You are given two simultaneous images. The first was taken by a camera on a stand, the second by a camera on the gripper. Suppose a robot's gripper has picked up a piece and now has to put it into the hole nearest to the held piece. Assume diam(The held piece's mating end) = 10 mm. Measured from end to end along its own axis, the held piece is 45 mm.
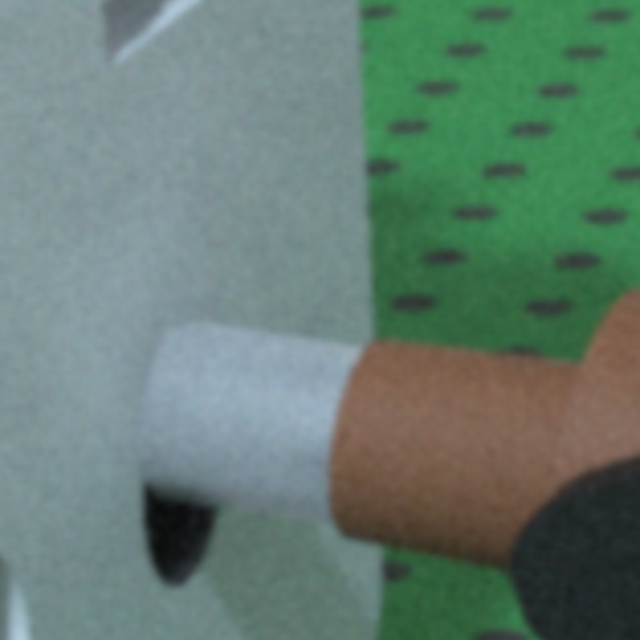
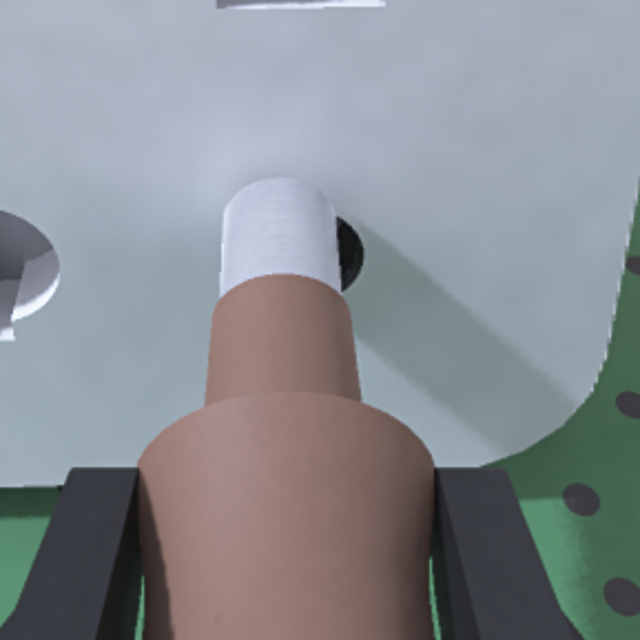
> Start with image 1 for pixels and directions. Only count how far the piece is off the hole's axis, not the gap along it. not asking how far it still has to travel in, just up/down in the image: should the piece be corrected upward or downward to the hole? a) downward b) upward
a

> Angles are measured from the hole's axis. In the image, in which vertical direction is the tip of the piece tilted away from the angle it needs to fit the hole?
Up

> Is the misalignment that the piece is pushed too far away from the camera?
No

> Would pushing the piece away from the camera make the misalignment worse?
No

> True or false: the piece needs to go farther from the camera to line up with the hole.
True
